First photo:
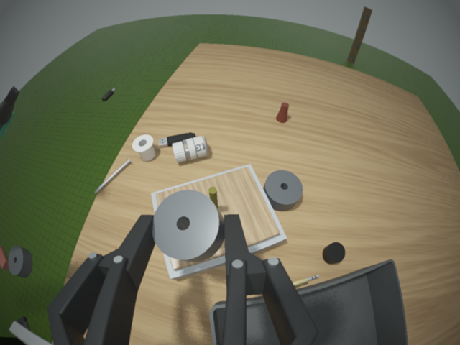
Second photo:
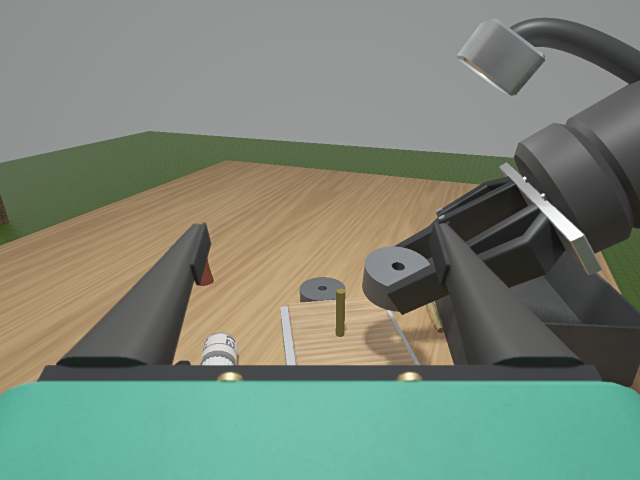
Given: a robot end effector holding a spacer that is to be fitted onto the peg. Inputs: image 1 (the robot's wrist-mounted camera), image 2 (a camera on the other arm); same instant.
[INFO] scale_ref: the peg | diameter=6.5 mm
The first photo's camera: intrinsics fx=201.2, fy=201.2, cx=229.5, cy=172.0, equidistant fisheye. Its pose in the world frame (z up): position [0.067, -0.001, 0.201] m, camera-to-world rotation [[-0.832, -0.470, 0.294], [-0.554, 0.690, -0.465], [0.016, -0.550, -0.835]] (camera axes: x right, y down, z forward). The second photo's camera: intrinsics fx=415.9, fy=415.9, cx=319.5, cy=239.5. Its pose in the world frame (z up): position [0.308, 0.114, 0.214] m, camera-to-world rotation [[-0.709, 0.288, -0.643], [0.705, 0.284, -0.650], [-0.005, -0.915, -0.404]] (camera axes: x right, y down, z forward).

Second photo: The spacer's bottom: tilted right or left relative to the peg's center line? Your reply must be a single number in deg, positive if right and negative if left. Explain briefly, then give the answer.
Bottom at (393, 288)
10 mm back along its center line: (396, 277)
If it were straight, that would be at (394, 275)
The difference has a component of 1.1 px right
At about 1.57 px/mm, that's 1.1 / 1.57 = 0.7 mm
Its top leans asin(0.7 / 10) = 4° that way, so its bottom points left
Answer: -4

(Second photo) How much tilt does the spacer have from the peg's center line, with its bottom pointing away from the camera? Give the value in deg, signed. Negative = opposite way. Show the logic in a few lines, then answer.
Bottom at (393, 288)
10 mm back along its center line: (396, 277)
If it were straight, that would be at (394, 275)
The difference has a component of 1.5 px closer to the camera
At about 0.75 px/mm, that's 1.5 / 0.75 = 2.0 mm
Its top leans asin(2.0 / 10) = 12° that way, so its bottom points farther from the camera
Answer: 12

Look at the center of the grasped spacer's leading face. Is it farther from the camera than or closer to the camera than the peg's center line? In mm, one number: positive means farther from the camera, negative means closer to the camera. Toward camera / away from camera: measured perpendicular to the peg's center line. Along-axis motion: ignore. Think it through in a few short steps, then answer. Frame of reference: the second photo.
The second photo: bottom at (393, 288), peg at (340, 291)
The first photo: bottom at (194, 230), peg at (212, 190)
Let g be the gap along the axis, d the offset away from the second photo's camera, and s the offset to the right in the second photo
s ≈ 35.9 mm
In the second photo it looks 2.2 mm out along the axis: 0.86 g + 0.51 d - 0.04 s = 2.2
In the first photo it looks -15.3 mm across the axis (right is positive): 1.0 d - 0.08 s = -15.3
Solving: g = 11.6 mm, d = -12.4 mm
Answer: -12.4
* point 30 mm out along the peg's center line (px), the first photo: (210, 168)
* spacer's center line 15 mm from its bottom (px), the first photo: (185, 225)
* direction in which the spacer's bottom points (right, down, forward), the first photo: [0.18, 0.47, 0.86]
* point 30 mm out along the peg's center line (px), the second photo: (341, 252)
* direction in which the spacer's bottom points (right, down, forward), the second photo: [-0.04, 0.81, 0.58]
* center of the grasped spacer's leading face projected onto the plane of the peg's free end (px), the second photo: (392, 303)
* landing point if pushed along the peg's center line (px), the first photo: (196, 235)

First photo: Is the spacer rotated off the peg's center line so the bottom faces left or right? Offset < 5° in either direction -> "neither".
right

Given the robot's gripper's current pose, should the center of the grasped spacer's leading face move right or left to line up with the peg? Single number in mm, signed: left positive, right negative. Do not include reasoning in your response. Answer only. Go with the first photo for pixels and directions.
-19.7

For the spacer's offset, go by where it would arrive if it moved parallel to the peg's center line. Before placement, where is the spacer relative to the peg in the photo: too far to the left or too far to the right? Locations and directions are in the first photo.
It's too far to the left.
